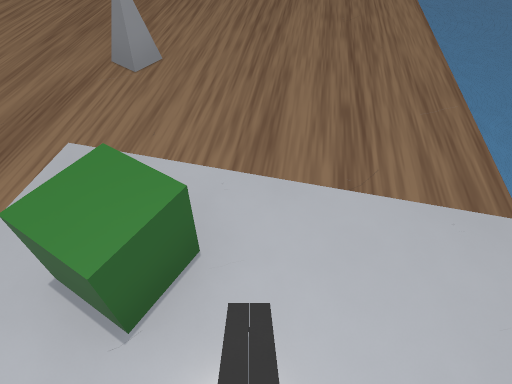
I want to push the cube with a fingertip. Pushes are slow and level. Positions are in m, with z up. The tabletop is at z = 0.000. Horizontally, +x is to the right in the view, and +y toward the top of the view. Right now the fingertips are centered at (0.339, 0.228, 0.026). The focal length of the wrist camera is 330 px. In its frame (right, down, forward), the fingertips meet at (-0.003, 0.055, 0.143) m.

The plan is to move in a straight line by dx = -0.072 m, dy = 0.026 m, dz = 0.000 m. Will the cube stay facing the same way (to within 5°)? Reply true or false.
false
